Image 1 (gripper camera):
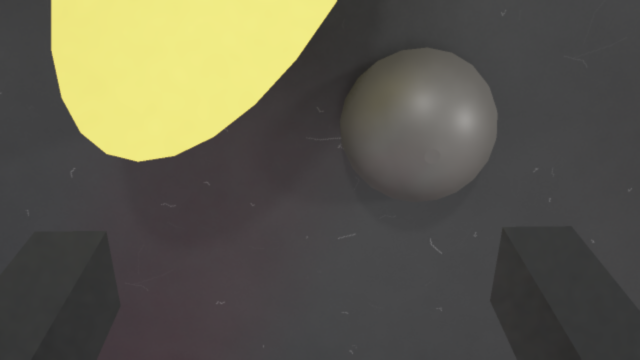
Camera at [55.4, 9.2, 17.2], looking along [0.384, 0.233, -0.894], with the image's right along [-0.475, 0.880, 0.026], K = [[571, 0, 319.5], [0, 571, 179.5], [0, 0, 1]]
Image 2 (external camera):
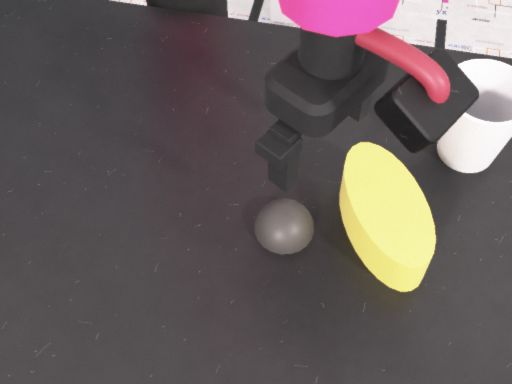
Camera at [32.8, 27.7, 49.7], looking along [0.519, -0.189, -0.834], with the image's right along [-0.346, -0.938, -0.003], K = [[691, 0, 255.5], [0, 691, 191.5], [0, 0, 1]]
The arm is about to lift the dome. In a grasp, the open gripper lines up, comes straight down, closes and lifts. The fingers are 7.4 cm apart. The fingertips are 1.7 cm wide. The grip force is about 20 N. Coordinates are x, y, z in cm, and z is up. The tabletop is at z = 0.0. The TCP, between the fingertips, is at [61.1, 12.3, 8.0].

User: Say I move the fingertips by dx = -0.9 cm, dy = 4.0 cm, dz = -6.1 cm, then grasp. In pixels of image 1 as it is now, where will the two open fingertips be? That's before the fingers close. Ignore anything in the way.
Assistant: [313, 177] and [559, 175]

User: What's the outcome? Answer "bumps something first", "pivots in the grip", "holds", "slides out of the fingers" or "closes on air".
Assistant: slides out of the fingers

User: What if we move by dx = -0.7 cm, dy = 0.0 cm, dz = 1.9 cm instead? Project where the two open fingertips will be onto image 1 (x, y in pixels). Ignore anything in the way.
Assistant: [92, 309] and [555, 303]

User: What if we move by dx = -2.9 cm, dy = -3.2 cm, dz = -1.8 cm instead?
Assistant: [28, 37] and [420, 36]
